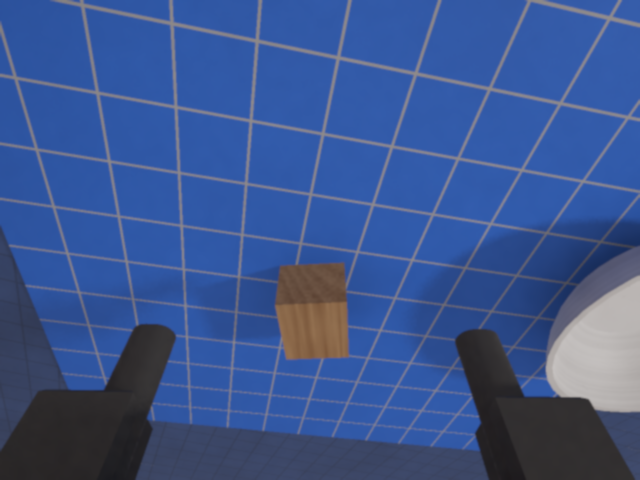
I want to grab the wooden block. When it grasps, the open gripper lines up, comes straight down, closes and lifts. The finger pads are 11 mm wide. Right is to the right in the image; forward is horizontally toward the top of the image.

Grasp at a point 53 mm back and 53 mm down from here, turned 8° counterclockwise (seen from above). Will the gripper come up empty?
No.
